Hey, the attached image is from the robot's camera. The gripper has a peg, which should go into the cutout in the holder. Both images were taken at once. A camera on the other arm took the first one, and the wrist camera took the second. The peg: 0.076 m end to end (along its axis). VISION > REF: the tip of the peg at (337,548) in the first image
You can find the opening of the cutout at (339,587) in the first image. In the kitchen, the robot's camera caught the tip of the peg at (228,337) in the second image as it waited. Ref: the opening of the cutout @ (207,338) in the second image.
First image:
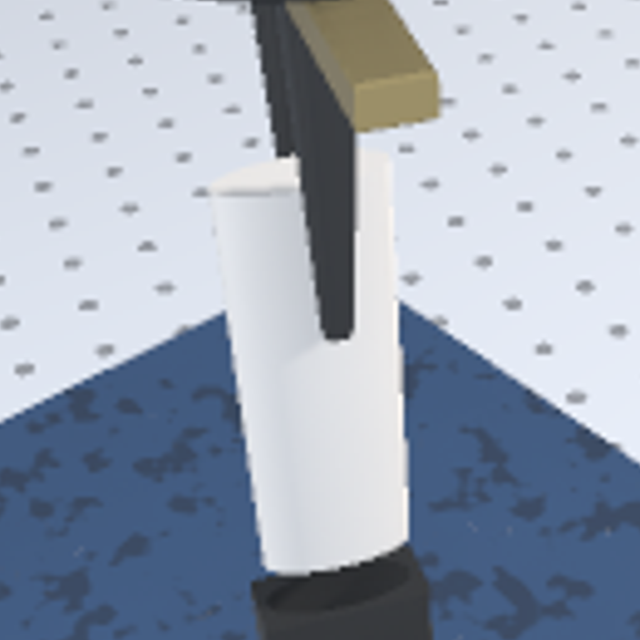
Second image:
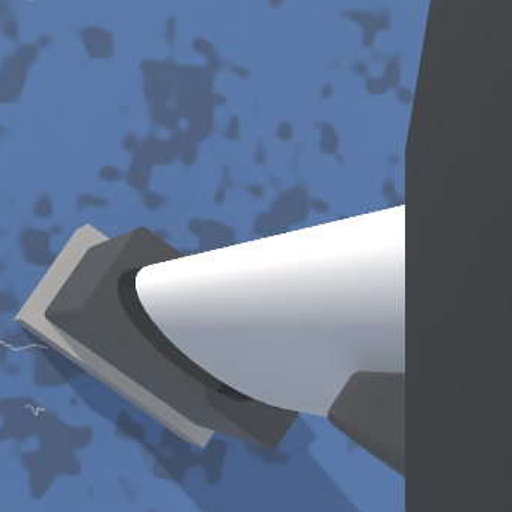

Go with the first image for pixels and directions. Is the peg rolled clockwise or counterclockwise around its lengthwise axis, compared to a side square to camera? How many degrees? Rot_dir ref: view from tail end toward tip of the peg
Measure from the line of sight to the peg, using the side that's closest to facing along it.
counterclockwise, 11.3°
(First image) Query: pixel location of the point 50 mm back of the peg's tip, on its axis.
(314,321)
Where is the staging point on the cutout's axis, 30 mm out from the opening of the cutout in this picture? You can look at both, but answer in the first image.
(328,464)
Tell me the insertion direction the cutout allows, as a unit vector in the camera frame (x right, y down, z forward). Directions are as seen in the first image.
[0.02, 0.68, 0.74]
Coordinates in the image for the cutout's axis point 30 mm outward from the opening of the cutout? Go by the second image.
(286,340)
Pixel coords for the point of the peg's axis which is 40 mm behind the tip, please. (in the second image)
(365,341)
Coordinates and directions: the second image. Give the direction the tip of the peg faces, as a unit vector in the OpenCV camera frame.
[-0.15, 0.00, 0.99]
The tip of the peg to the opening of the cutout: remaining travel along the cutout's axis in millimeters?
10 mm
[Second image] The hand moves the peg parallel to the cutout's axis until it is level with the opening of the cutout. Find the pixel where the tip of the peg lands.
(206,337)
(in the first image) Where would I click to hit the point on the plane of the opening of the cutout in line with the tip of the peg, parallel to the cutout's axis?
(341,586)
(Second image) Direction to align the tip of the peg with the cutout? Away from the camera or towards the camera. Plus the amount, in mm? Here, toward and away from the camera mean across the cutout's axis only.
0 mm
